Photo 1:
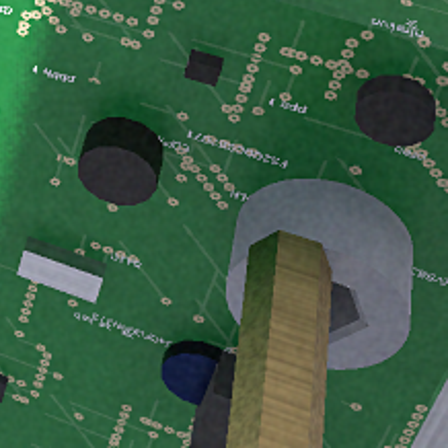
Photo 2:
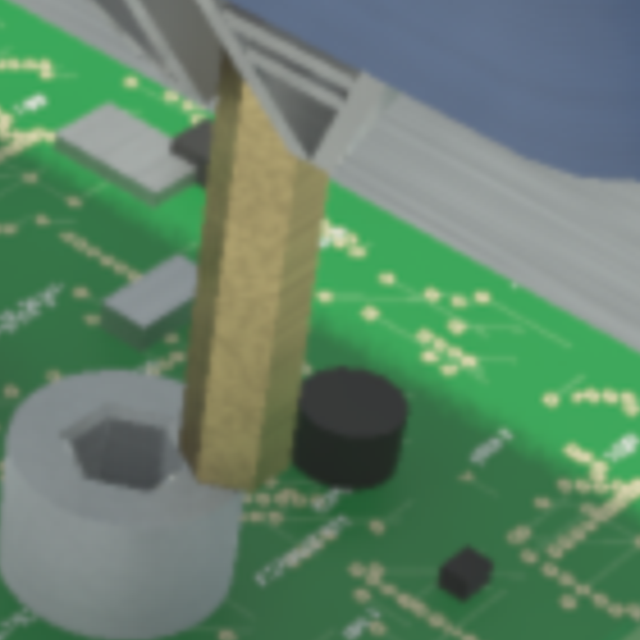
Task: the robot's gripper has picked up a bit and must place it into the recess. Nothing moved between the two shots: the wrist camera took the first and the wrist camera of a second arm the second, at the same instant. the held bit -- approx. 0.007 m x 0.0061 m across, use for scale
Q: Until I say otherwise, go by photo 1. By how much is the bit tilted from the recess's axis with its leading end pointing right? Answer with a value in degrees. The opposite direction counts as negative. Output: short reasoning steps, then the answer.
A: Leading end at (290, 255)
20 mm back along its center line: (276, 423)
If it were straight, that would be at (270, 420)
The difference has a component of 6.4 px right
At about 13.87 px/mm, that's 6.4 / 13.87 = 0.5 mm
Its rear end leans asin(0.5 / 20) = 1° that way, so its leading end points left
Answer: -1

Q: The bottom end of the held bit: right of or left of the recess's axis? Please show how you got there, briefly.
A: Leading end at (290, 255), recess at (315, 308)
Gap along the axis ≈ 0.2 mm
Pushed straight in, it lands at (290, 254)
Its miss has a component of 30.7 px left
Scale that way ≈ 12.38 px/mm
Offset = 30.7 / 12.38 = 2.5 mm
Answer: left

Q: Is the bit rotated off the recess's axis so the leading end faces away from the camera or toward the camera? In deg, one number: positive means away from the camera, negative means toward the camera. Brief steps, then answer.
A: If it were straight, the bit would be seen about 43° from end-on
It's seen about 43° from end-on
Its rear end leans 43 - 43 = 0°
Answer: 0

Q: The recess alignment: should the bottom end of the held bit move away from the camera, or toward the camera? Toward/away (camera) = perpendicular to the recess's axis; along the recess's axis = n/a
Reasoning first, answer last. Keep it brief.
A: Photo 1: leading end at (290, 255), recess at (315, 308)
Photo 2: leading end at (232, 461), recess at (128, 446)
Let g be the gap along the axis, d the offset away from photo 1's camera, and s the offset to the right in photo 1
s ≈ -2.5 mm
In photo 1 it looks -4.2 mm out along the axis: 0.7 g + 0.72 d + 0.01 s = -4.2
In photo 2 it looks 6.5 mm across the axis (right is positive): -0.9 d - 0.43 s = 6.5
Solving: g = 0.2 mm, d = -6.0 mm
Answer: away

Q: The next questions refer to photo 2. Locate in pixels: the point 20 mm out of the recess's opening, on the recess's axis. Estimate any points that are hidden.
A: (161, 189)

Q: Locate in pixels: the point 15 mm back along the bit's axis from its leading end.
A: (256, 272)

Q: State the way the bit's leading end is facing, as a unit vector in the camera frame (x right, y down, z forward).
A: [-0.03, 0.79, 0.61]

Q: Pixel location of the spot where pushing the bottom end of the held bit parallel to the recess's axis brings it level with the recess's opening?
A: (231, 464)

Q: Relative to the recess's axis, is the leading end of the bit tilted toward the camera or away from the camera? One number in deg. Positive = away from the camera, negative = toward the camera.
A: 1
